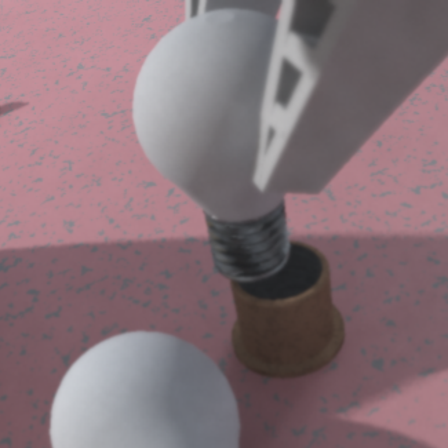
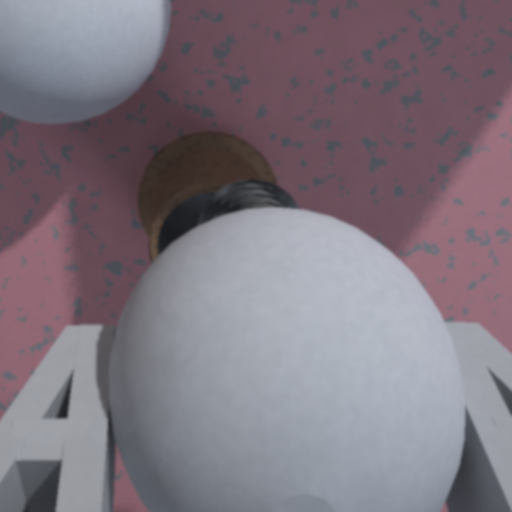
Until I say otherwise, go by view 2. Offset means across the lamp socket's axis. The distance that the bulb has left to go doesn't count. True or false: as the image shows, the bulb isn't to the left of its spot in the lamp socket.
True
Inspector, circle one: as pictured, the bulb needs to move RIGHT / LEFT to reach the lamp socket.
Left
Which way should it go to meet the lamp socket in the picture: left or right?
Left
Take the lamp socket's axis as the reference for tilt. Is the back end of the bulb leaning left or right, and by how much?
Left, 2°
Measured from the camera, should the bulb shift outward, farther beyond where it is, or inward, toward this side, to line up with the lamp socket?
Outward
